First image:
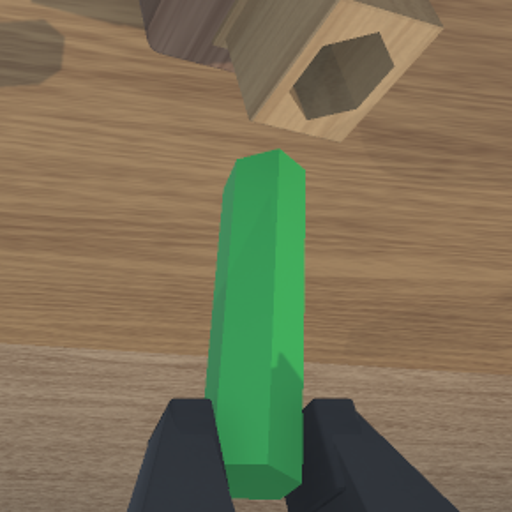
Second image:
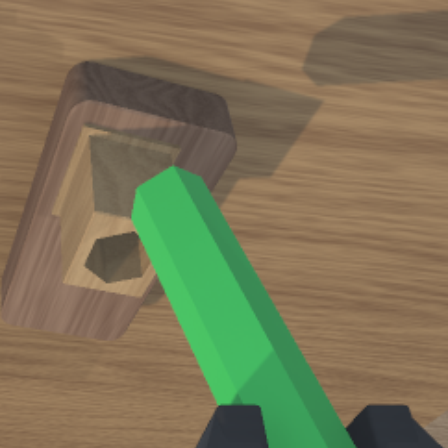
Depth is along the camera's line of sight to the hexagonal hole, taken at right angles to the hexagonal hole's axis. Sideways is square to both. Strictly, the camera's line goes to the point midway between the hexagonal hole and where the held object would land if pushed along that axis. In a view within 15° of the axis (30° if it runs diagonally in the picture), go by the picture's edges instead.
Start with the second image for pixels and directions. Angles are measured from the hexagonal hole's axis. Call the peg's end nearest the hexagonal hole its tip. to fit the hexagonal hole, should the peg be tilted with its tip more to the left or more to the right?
right
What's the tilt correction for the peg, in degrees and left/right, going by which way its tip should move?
14° right
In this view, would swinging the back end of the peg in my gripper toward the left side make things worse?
No
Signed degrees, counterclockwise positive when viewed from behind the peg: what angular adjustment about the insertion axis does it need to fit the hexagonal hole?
-14
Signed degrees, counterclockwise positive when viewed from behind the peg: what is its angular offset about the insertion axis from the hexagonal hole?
+14
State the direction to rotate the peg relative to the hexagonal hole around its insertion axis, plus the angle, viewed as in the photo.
clockwise, 14°
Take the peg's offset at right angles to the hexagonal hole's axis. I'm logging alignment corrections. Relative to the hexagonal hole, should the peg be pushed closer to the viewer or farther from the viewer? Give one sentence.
It should be pushed farther from the viewer.
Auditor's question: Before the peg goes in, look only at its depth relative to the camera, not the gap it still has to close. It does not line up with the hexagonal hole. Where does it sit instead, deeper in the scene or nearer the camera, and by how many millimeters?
Nearer the camera, 19.9 mm
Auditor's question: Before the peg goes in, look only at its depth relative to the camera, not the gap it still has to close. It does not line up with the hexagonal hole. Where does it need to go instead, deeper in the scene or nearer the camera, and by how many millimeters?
Deeper in the scene, 19.9 mm
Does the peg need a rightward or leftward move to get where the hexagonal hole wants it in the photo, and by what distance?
Leftward, 12.5 mm
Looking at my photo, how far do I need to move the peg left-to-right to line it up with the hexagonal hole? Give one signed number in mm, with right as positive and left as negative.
-12.5 mm
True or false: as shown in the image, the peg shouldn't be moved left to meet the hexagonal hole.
False
